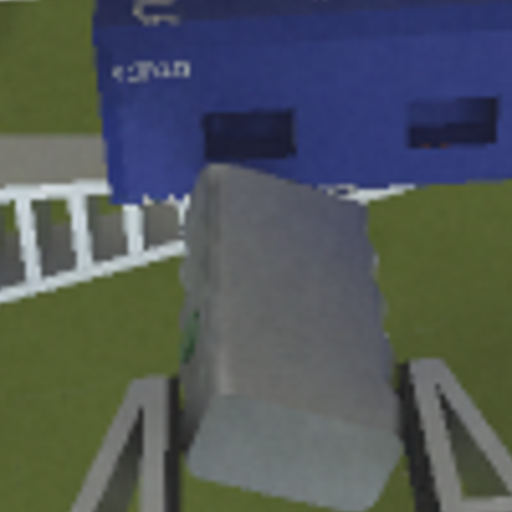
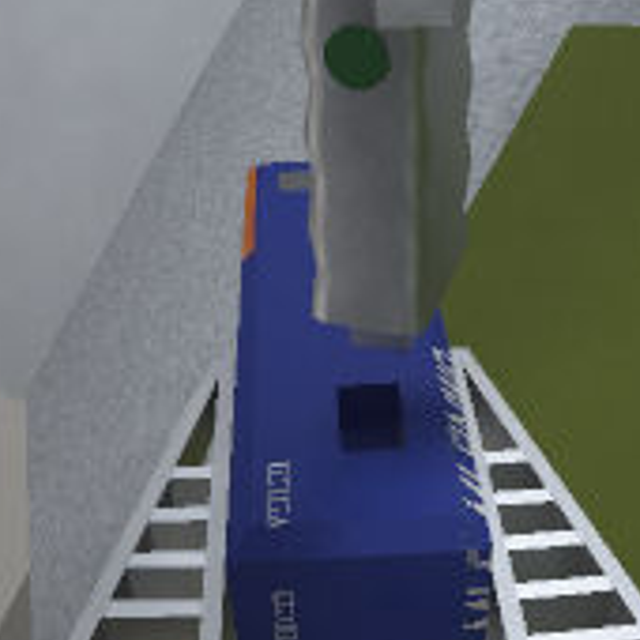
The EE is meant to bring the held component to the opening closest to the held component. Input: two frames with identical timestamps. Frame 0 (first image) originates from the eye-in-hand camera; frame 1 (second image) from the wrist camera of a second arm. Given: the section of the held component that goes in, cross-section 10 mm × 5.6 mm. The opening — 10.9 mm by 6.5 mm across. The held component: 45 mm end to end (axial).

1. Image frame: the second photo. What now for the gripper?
Roll the held component 22 degrees counterclockwise, as seen from its back end. Move the held component 2.4 mm left and 2.2 mm to the near side. Then push it straight in.
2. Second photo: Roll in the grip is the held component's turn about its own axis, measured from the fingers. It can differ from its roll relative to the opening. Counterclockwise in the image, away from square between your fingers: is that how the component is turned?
No
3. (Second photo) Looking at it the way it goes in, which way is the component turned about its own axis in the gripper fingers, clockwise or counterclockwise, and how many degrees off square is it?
22° clockwise
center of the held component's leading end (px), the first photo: [272, 196]
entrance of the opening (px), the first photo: [250, 135]
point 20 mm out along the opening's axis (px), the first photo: [257, 226]
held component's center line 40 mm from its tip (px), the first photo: [291, 422]
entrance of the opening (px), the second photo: [371, 416]
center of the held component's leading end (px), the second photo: [394, 322]
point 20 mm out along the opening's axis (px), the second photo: [369, 243]
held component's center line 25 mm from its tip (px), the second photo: [393, 82]
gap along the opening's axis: 9.9 mm
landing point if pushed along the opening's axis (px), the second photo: [394, 402]
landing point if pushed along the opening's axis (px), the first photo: [268, 153]
